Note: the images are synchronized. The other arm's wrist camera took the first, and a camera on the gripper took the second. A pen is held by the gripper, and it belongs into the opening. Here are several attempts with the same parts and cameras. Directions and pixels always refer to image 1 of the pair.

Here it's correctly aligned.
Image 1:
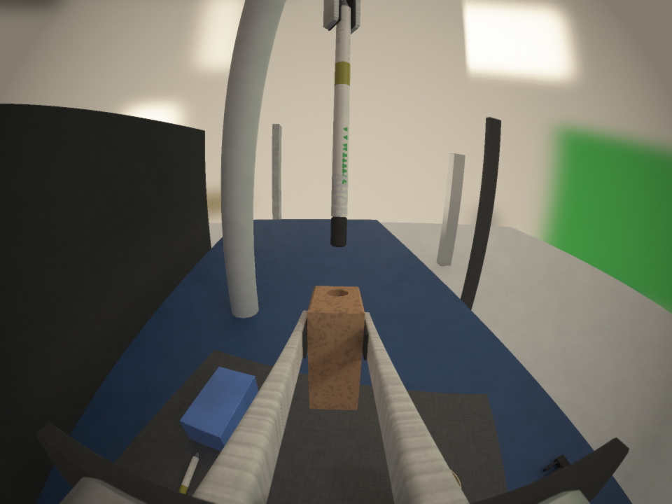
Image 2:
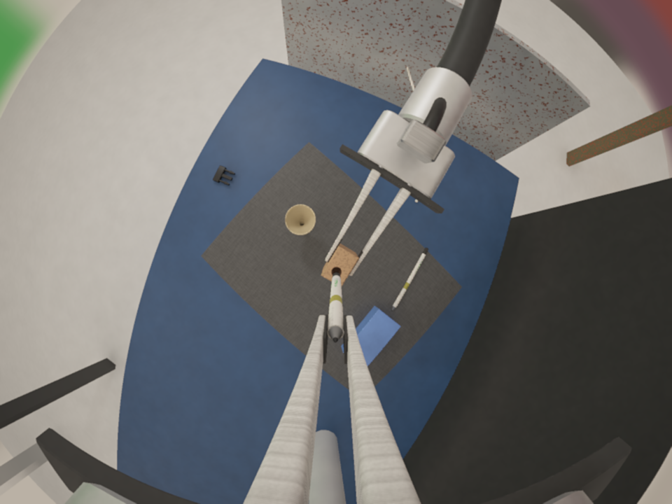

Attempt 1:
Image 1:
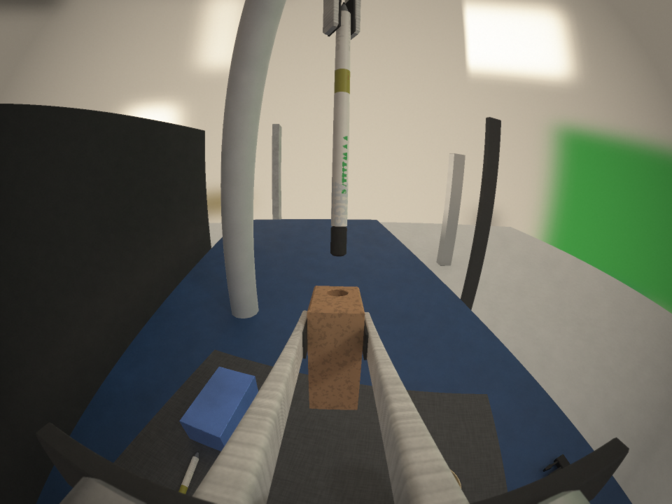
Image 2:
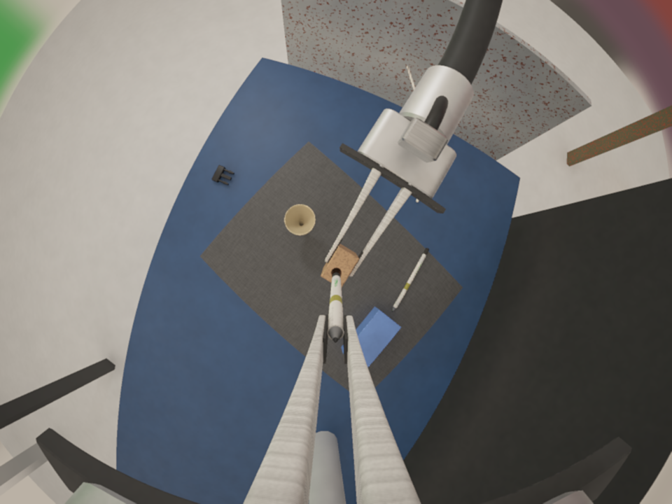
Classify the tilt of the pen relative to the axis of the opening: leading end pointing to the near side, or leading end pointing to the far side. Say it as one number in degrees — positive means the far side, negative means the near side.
0
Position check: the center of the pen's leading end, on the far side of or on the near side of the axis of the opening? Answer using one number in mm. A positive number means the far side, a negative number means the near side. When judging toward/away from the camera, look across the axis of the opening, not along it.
-0.1
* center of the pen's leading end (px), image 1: [338, 255]
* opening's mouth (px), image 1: [337, 292]
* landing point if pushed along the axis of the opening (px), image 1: [337, 292]

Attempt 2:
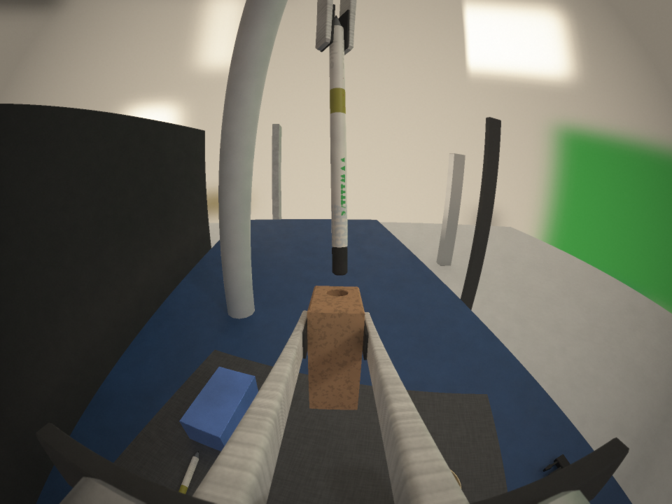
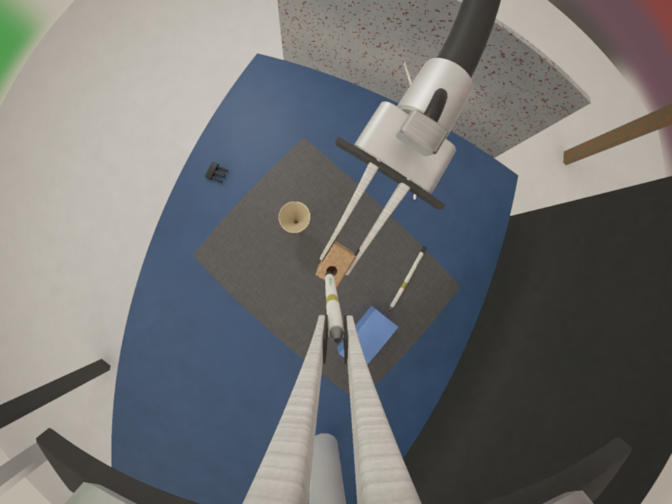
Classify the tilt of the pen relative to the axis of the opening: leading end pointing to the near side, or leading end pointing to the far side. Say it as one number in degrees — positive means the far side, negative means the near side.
1
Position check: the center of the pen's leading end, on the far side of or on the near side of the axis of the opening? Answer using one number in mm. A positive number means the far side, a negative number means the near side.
3.0
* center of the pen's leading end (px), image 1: [340, 274]
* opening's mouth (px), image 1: [337, 292]
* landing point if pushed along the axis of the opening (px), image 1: [339, 290]

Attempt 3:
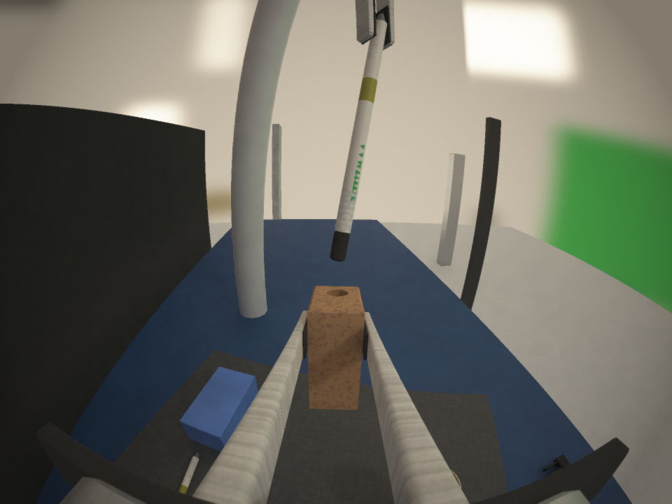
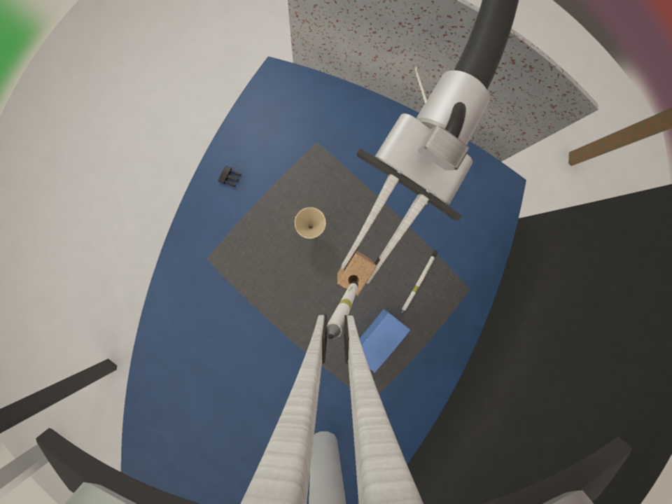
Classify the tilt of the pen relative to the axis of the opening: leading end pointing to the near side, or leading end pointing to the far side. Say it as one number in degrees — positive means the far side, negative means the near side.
0
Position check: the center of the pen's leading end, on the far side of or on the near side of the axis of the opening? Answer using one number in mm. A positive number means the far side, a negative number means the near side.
1.0
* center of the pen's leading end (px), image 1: [337, 260]
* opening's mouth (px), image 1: [337, 292]
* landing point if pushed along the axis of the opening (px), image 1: [336, 291]
